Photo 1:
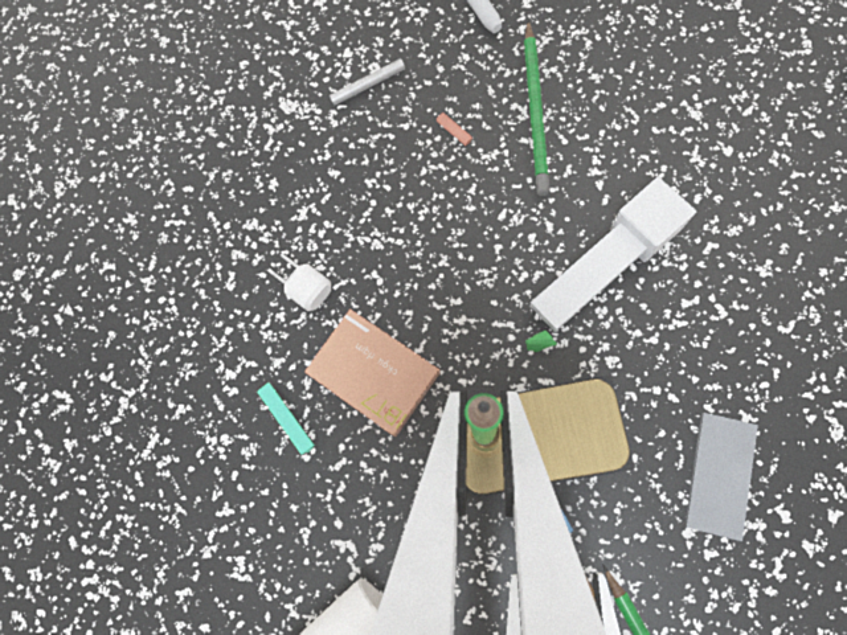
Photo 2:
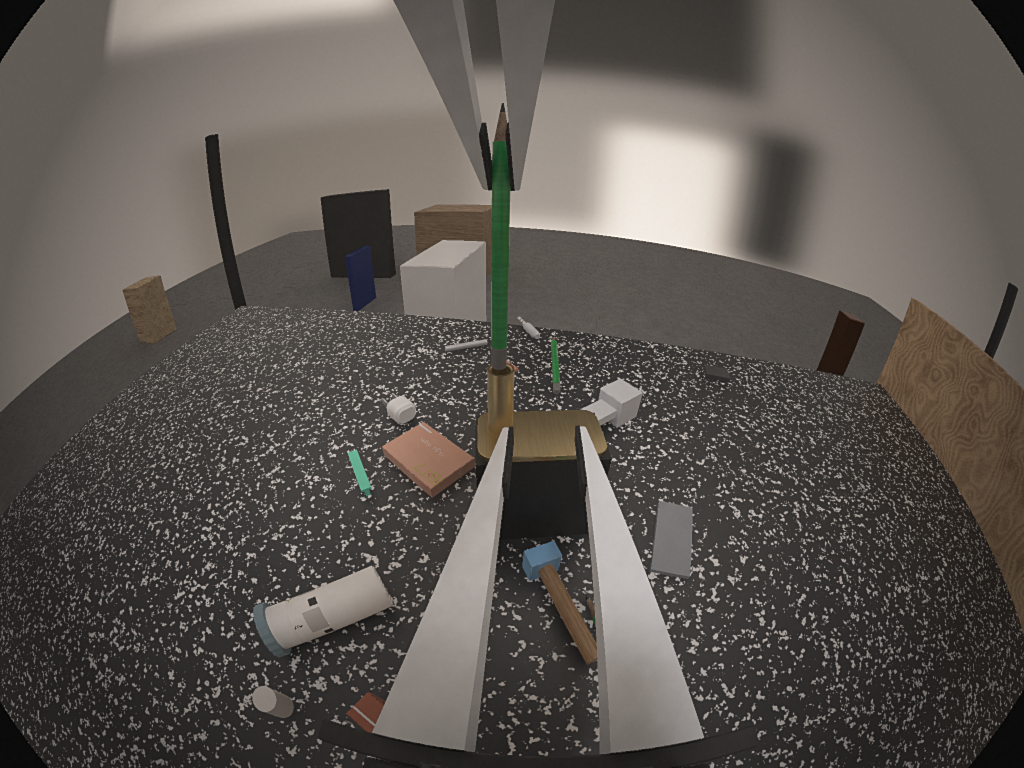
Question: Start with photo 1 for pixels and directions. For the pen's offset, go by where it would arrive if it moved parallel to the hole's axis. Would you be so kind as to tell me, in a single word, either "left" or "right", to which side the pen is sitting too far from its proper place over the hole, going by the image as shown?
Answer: left
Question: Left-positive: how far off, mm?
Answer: 1.0 mm
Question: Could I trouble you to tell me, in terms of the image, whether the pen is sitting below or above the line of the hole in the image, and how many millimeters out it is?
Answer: Below, 0.9 mm
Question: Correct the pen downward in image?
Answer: No
